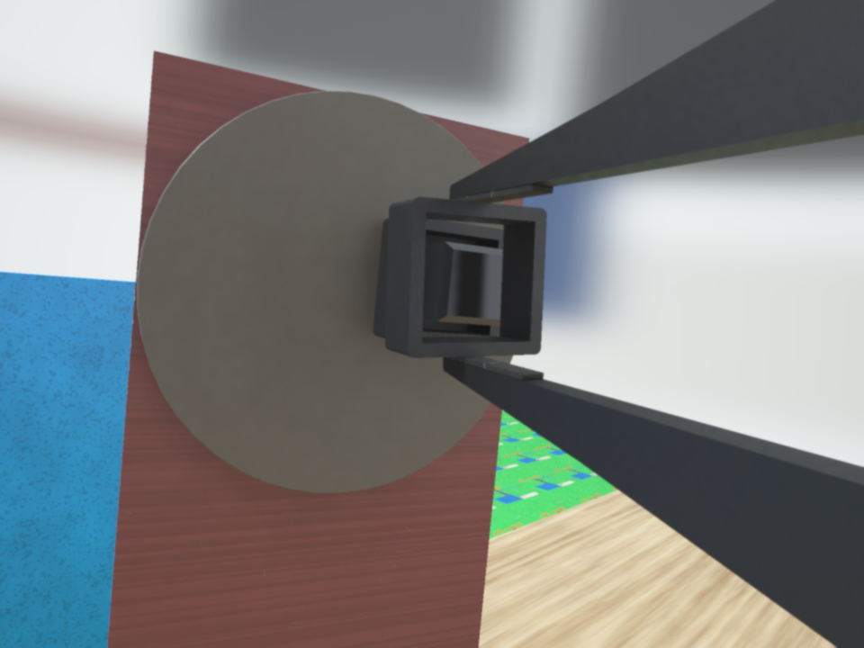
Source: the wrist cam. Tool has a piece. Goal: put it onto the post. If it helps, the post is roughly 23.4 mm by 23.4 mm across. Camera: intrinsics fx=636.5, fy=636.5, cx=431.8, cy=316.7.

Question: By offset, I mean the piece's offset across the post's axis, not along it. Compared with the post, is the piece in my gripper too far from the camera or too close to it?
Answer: It's too close to the camera.

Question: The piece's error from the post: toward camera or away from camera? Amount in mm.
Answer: Toward camera, 13.0 mm.

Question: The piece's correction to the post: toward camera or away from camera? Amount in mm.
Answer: Away from camera, 13.0 mm.

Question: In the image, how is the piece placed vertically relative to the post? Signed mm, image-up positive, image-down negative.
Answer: +1.4 mm

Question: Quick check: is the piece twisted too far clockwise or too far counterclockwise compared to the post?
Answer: counterclockwise

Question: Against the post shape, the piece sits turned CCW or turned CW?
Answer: CCW

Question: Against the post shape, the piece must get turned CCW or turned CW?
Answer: CW
